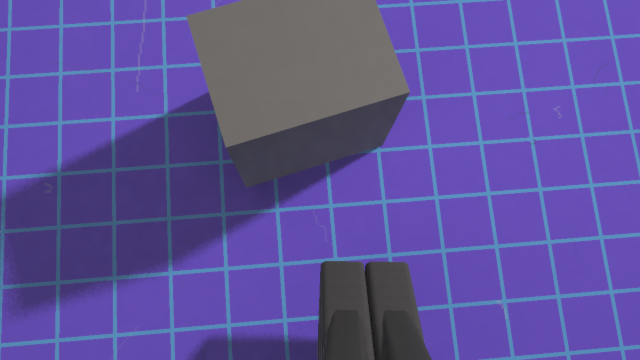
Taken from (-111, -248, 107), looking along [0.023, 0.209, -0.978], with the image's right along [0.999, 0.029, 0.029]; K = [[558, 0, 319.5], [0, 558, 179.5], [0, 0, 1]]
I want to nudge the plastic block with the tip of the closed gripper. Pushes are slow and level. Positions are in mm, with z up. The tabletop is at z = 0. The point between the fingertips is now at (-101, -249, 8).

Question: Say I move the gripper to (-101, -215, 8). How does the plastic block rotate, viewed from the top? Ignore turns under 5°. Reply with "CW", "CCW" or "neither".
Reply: CCW
